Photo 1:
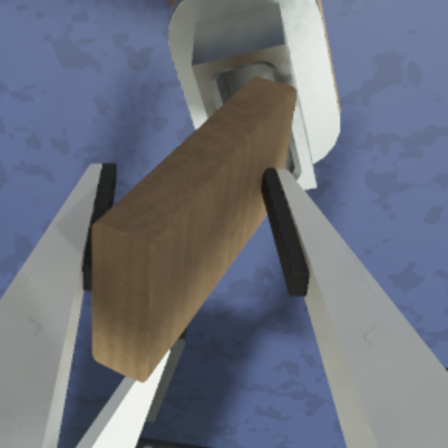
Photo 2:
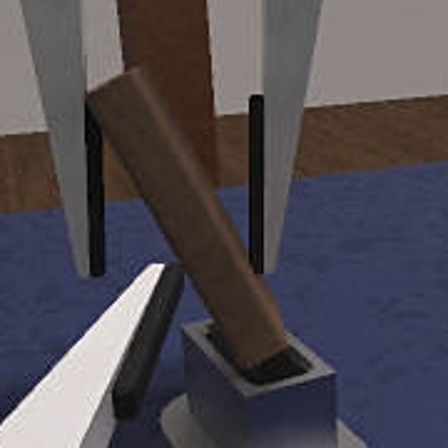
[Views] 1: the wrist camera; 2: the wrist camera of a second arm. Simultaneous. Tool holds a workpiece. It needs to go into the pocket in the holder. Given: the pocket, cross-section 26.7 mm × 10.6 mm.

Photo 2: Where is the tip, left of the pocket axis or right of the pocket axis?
Right
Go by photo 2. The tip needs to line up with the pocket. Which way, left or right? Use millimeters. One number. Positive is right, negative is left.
-1.6
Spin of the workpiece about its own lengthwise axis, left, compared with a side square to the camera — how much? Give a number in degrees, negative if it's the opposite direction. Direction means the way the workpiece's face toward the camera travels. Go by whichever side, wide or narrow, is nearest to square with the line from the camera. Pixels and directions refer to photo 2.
6.6
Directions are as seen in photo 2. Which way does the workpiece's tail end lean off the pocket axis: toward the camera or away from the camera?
Away
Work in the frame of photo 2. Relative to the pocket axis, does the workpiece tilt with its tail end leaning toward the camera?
No
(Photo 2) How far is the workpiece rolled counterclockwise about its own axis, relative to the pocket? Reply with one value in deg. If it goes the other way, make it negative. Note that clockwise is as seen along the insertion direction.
-18.9
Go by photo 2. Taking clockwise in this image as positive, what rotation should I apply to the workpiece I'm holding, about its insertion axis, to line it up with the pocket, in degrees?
-18.9°
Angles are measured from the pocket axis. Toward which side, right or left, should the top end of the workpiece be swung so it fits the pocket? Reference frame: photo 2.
right
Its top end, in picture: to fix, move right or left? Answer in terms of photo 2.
right
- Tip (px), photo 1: [265, 140]
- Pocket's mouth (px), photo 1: [257, 129]
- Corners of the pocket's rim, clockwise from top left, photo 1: [213, 77], [270, 65], [297, 177], [246, 187]
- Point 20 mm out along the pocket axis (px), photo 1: [261, 193]
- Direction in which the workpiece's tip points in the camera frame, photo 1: [0.48, -0.44, 0.76]
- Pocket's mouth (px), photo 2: [253, 347]
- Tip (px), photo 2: [261, 334]
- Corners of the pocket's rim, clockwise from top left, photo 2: [202, 327], [251, 316], [310, 369], [255, 383]
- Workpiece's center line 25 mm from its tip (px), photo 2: [196, 220]
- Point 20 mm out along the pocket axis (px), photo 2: [247, 248]
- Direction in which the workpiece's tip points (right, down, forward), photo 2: [0.44, 0.85, 0.31]
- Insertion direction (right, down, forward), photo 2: [0.02, 0.94, 0.34]
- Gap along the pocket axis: 2.8 mm
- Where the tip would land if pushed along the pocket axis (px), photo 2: [262, 347]
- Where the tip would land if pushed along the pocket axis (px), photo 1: [265, 132]
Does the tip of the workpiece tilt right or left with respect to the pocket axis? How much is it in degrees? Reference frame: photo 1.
23.1° right
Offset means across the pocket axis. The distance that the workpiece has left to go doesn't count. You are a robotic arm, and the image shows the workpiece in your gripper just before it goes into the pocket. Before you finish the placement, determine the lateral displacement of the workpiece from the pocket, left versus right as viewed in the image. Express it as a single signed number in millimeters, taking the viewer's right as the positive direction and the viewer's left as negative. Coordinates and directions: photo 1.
+1.5 mm
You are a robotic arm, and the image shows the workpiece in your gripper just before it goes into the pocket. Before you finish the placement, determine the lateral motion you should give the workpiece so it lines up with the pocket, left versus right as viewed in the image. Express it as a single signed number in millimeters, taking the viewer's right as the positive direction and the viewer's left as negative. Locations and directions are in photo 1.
-1.5 mm
